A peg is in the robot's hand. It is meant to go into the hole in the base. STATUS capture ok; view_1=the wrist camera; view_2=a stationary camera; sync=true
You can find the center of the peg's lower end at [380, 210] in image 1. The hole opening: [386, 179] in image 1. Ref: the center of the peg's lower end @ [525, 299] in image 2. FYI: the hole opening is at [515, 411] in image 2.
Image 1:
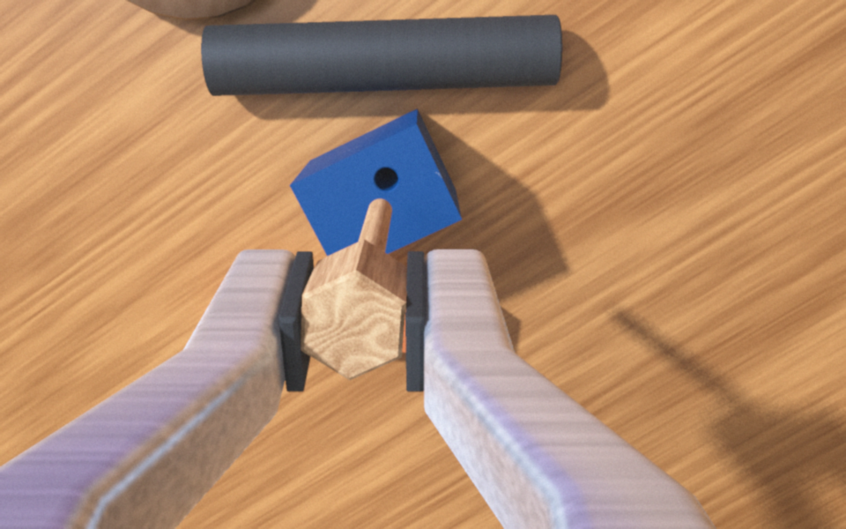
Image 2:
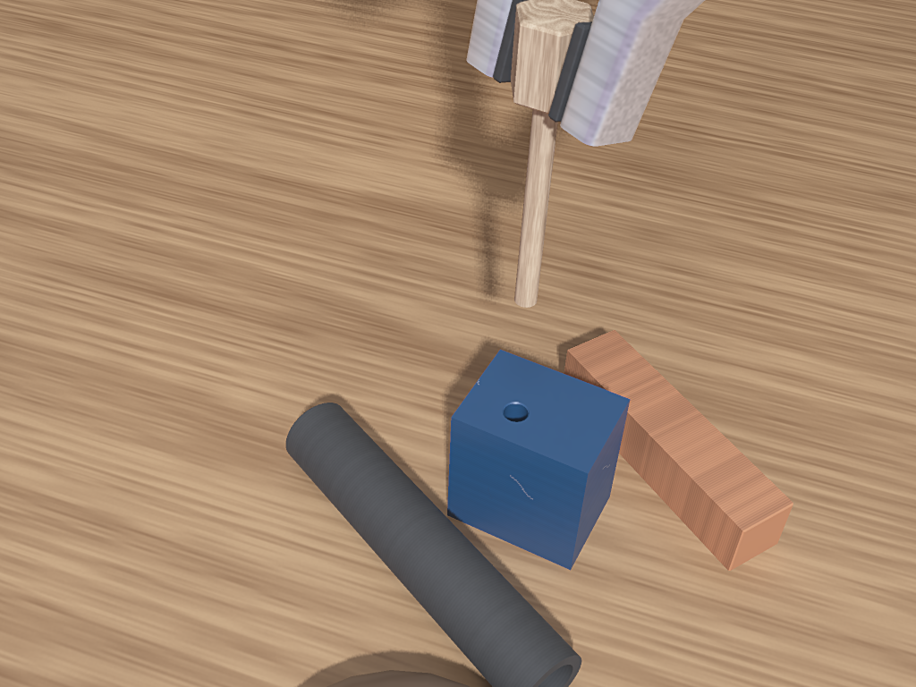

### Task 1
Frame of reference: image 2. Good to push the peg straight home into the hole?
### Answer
Yes. It's lined up and straight, so push it straight in.
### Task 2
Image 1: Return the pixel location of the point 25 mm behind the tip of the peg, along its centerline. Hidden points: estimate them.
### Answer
[371, 246]
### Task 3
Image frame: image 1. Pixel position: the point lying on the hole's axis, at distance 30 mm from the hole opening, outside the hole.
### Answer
[379, 208]
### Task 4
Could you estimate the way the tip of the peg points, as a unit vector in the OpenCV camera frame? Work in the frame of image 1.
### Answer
[0.00, -0.29, 0.96]
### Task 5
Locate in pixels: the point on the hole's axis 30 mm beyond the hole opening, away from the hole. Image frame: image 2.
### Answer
[526, 309]
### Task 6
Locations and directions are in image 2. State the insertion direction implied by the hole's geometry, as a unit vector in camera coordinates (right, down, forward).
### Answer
[-0.03, 0.72, 0.69]
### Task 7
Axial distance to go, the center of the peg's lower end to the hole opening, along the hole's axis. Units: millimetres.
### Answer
32 mm
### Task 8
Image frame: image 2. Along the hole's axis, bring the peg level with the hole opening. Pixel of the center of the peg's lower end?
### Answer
[514, 411]
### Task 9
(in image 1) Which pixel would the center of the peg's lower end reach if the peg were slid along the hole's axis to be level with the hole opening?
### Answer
[387, 178]
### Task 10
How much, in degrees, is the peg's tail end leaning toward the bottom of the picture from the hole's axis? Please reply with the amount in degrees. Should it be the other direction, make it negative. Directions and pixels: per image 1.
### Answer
0
